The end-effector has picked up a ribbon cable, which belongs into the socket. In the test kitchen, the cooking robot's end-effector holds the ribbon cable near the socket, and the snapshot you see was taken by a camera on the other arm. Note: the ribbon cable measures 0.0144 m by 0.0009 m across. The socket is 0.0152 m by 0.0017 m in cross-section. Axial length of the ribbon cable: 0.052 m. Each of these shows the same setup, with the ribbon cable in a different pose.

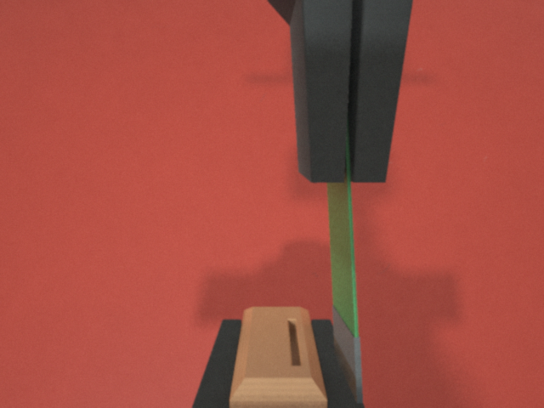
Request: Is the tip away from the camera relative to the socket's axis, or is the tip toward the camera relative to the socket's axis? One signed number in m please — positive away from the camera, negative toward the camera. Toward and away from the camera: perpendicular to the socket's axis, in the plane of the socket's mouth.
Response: -0.0106

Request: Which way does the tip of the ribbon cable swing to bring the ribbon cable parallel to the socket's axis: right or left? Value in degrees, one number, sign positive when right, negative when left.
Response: -5

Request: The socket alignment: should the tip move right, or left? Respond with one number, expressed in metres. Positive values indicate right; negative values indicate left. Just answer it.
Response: -0.0102

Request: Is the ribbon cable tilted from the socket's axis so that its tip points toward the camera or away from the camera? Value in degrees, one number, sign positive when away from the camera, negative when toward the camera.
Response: -10

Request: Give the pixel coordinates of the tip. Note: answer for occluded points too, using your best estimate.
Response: [347, 375]

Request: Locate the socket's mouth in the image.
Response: [293, 339]

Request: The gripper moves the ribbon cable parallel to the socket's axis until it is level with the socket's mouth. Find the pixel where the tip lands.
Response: [346, 383]

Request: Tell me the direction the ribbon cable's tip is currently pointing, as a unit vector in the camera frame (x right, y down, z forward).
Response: [0.05, 1.00, 0.02]

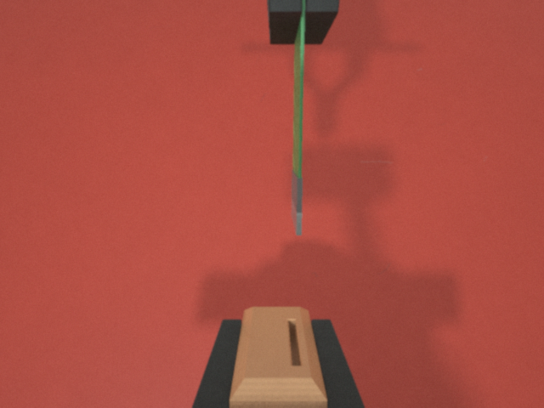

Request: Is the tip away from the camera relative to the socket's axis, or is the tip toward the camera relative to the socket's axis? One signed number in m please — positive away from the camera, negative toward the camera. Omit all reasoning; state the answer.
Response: 0.0000

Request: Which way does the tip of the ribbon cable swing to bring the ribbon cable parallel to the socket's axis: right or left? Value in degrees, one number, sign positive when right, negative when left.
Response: 0

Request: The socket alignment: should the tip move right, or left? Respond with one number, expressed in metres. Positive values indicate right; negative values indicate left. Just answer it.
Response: 0.0000

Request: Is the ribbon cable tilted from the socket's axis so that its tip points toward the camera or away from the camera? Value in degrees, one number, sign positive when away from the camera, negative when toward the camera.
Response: 0

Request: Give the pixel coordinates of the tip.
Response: [295, 224]

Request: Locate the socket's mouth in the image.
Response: [293, 339]

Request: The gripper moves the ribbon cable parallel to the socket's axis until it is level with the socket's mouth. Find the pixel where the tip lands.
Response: [293, 339]

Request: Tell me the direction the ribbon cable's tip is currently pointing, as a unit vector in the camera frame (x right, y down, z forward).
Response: [0.00, 0.98, 0.20]

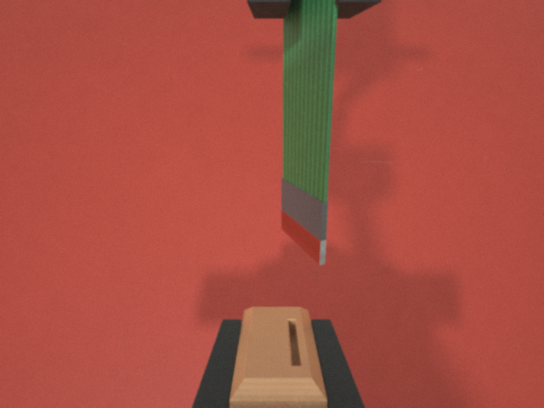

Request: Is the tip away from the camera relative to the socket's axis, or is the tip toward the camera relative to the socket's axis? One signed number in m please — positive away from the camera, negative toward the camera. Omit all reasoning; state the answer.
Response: -0.0081

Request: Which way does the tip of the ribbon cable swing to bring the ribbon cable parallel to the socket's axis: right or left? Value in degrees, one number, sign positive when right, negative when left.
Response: 0

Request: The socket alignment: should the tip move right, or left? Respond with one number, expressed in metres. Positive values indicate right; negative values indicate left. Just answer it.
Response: -0.0009

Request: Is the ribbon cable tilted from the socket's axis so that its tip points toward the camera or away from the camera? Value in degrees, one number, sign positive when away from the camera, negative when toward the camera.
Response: 8

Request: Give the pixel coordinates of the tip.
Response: [300, 244]

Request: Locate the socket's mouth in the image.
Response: [293, 339]

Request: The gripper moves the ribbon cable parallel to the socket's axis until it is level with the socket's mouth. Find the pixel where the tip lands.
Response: [298, 366]

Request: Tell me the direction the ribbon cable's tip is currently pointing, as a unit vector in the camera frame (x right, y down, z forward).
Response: [0.01, 0.94, 0.33]

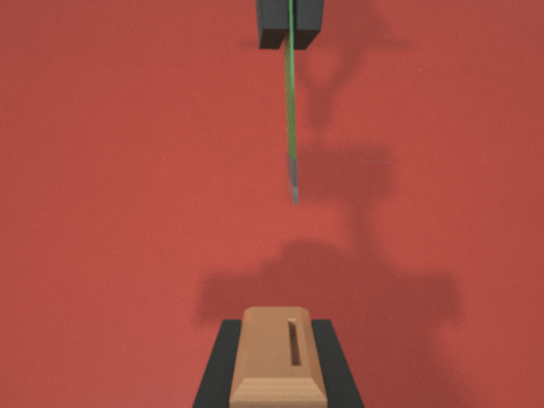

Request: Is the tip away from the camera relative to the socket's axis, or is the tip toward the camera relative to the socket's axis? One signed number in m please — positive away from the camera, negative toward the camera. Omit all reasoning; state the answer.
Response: 0.0166

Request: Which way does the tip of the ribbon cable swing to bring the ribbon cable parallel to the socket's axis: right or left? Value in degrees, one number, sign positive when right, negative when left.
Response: -2

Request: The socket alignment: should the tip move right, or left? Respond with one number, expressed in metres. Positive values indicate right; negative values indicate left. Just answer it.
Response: 0.0008

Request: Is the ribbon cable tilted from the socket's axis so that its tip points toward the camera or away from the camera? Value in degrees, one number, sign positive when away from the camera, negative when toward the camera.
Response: 5

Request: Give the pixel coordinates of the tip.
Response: [292, 196]

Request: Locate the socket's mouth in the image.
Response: [293, 339]

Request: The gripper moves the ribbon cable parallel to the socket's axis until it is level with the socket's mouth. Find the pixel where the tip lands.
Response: [291, 299]

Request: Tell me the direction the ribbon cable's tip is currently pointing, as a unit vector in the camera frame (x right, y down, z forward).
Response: [0.05, 0.96, 0.28]

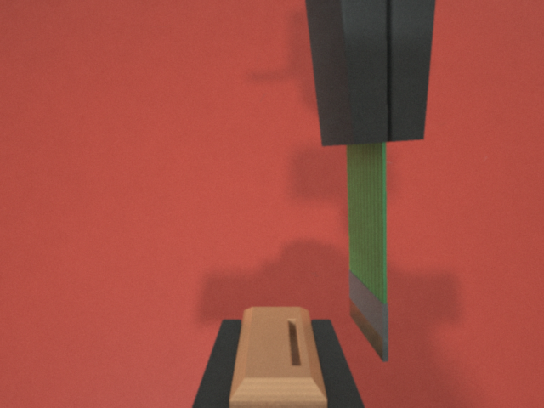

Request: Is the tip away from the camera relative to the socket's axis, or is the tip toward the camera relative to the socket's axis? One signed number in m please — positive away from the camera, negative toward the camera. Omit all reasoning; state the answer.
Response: -0.0054

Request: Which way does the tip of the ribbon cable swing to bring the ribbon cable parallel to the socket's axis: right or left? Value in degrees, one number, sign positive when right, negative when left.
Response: -4

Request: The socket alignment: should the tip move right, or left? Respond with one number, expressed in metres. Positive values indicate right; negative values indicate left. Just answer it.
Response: -0.0140

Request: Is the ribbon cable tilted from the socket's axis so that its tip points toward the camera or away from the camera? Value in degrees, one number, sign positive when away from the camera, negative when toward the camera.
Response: -1

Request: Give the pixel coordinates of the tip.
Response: [366, 335]

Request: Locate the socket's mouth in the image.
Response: [293, 339]

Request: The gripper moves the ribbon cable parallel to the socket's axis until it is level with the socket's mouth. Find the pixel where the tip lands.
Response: [364, 366]

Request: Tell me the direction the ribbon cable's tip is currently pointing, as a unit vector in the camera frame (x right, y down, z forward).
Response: [0.07, 0.98, 0.17]

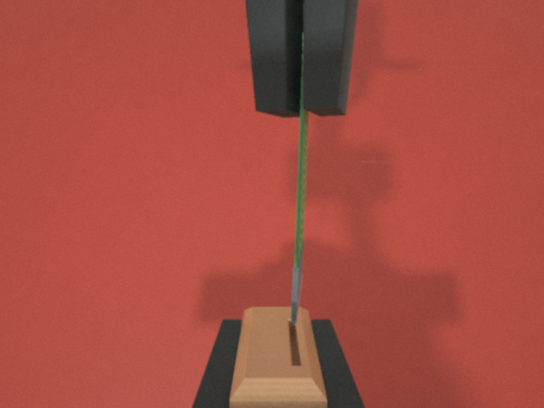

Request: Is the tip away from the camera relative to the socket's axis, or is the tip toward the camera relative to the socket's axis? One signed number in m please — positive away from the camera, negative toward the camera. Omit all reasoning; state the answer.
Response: -0.0045

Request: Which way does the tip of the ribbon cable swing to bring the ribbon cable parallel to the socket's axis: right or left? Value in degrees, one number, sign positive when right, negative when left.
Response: 1

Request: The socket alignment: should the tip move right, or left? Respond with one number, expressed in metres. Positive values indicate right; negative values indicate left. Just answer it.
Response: -0.0005

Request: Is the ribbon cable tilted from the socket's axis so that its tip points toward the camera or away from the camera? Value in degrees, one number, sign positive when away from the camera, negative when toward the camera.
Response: 0

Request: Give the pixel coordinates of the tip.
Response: [297, 301]

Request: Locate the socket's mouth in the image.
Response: [293, 339]

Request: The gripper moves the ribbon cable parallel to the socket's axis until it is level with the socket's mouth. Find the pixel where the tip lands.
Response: [296, 354]

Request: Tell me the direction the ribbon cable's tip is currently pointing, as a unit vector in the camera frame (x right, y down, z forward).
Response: [-0.02, 0.98, 0.21]

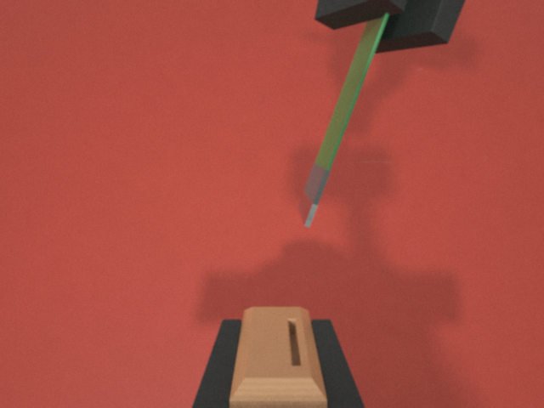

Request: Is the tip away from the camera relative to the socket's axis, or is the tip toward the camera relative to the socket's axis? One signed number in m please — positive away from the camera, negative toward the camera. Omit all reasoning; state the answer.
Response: -0.0011

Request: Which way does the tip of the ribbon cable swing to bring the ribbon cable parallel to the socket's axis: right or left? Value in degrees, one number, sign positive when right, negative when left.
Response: 19

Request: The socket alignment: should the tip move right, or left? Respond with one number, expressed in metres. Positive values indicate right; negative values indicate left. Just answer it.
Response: -0.0013

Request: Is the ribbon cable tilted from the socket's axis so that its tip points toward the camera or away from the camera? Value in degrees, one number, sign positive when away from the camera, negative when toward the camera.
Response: -2

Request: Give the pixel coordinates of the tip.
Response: [302, 216]

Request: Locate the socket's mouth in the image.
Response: [293, 339]

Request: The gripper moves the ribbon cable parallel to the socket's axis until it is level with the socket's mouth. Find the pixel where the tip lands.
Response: [300, 343]

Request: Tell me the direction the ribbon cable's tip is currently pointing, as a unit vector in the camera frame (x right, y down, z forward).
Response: [-0.33, 0.93, 0.19]

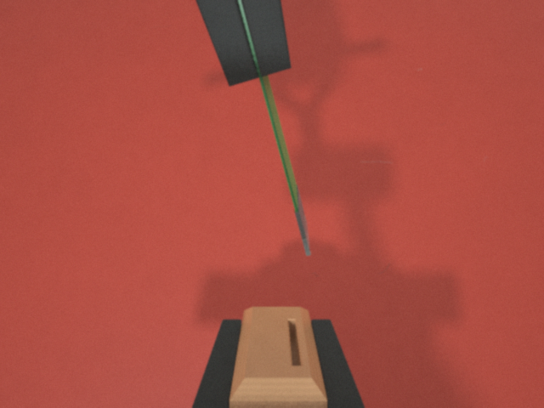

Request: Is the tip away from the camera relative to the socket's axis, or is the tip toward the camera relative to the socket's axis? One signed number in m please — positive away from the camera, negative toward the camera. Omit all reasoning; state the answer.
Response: 0.0077

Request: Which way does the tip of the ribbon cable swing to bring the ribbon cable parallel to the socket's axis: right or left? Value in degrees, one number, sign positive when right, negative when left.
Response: -14

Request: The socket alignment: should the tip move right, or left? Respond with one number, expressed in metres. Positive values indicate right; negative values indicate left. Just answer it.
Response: -0.0023

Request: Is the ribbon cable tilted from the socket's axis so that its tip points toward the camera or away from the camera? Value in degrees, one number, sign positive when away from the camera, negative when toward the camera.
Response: 13

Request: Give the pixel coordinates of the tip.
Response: [306, 237]

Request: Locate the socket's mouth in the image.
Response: [293, 339]

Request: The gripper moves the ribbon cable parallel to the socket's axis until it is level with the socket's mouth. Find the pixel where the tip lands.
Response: [304, 319]

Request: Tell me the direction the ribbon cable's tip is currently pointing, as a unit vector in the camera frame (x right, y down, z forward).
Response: [0.27, 0.89, 0.38]
